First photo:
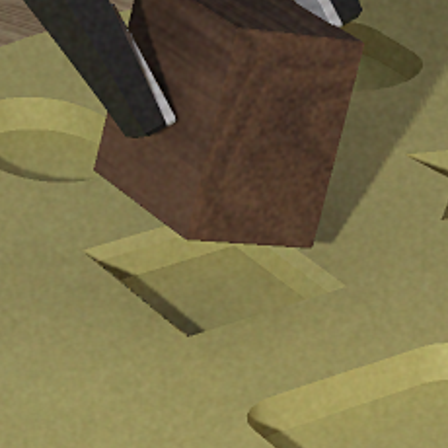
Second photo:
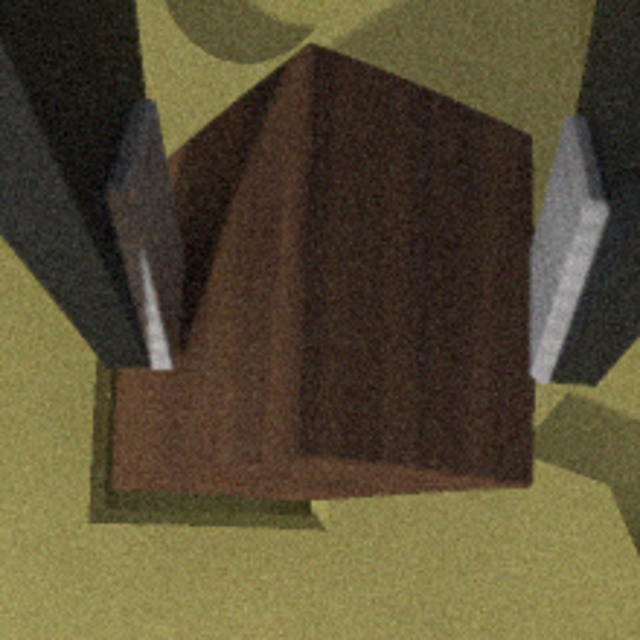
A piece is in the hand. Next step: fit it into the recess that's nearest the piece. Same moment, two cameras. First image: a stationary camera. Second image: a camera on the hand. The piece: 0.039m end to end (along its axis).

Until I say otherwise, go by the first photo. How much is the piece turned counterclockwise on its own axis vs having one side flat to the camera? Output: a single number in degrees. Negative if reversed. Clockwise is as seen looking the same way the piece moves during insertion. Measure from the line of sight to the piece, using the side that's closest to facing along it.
32
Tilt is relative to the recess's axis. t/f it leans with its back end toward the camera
false
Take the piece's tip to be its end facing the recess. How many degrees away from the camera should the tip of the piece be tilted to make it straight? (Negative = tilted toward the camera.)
9°
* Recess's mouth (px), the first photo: [212, 268]
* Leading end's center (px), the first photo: [201, 209]
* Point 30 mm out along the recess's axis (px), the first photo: [199, 118]
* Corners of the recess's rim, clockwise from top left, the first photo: [96, 251], [231, 211], [331, 285], [192, 329]
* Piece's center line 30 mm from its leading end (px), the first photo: [240, 52]
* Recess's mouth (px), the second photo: [216, 370]
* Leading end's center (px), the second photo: [220, 347]
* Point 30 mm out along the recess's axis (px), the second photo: [252, 313]
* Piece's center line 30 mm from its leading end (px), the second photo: [369, 289]
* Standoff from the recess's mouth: 12.0 mm
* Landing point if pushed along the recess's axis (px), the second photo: [209, 366]
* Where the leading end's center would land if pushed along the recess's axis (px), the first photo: [206, 268]
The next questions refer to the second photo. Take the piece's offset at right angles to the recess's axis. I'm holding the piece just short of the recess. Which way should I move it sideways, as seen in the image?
Right.
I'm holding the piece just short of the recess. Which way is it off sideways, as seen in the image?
Left.
